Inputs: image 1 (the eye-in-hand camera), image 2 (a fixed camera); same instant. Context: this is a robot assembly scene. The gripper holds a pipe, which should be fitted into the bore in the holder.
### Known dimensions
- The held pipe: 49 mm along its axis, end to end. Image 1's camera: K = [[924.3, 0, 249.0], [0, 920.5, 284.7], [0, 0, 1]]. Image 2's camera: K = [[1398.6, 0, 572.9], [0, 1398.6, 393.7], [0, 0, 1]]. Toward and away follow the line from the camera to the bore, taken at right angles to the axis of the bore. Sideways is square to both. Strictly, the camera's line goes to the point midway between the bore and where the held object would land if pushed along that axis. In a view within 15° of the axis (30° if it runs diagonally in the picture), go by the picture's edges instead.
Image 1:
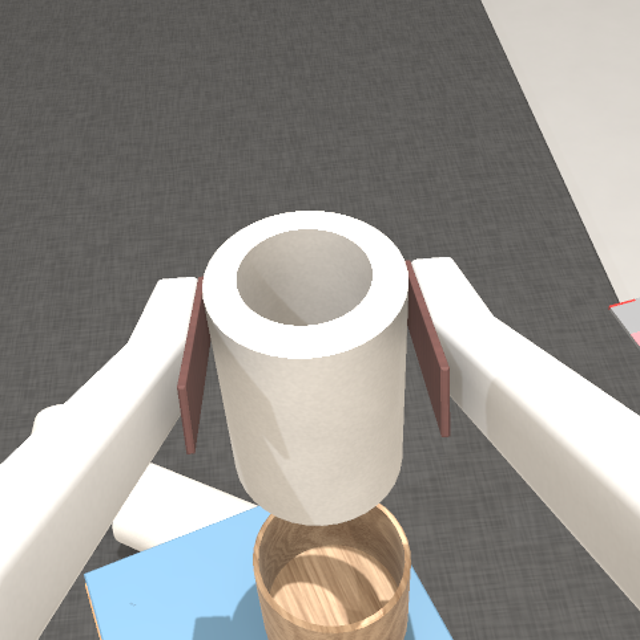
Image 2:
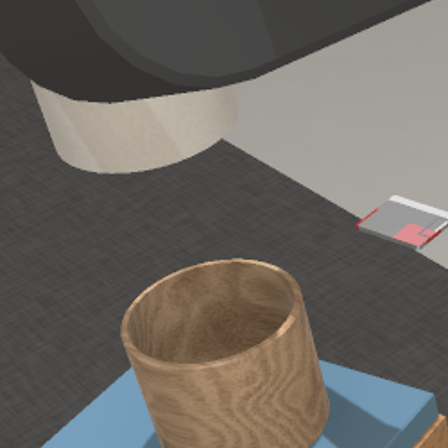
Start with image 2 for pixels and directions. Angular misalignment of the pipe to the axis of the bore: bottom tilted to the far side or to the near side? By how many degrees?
0°
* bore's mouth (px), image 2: (211, 310)
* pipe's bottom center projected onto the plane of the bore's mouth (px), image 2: (206, 313)
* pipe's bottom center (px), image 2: (147, 124)
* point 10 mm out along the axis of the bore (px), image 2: (198, 269)
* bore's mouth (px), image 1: (331, 555)
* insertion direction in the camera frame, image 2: [0.08, 0.76, 0.65]
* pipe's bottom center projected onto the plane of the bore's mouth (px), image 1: (325, 556)
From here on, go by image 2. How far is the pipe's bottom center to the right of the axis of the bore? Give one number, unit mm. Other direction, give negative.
-1.0
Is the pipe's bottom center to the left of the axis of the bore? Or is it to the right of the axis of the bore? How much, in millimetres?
left, 1.0 mm
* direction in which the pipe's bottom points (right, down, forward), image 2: [0.08, 0.76, 0.65]
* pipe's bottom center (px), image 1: (317, 451)
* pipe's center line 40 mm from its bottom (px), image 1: (307, 314)
